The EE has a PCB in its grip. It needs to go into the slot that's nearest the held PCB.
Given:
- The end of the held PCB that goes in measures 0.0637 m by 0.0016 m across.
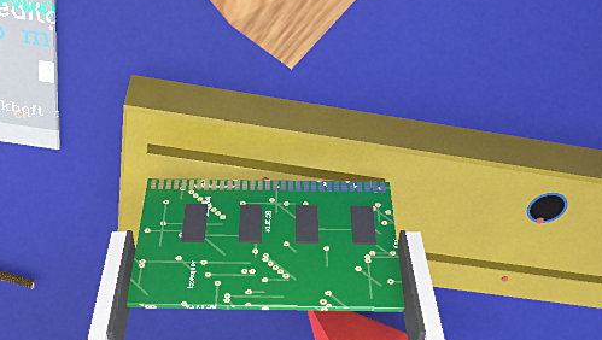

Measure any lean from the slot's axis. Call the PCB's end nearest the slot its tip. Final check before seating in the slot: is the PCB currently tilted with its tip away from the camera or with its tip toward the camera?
It is tilted with its tip 7° toward the camera.
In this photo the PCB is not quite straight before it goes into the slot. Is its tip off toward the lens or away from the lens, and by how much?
Toward the lens, 7°
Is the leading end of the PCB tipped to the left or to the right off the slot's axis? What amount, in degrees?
Right, 1°
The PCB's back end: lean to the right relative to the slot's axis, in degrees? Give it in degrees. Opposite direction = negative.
-1
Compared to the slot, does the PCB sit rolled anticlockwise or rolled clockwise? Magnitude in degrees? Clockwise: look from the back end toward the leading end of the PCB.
Anticlockwise, 10°
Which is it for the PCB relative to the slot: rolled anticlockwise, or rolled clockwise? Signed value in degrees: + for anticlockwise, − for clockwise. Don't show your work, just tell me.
10
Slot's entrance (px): (268, 166)
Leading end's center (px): (268, 181)
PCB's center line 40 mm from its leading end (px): (265, 305)
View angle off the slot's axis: 37°
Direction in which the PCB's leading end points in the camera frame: [0.02, -0.79, 0.61]
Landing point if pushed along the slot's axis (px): (268, 166)
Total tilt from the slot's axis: 7°
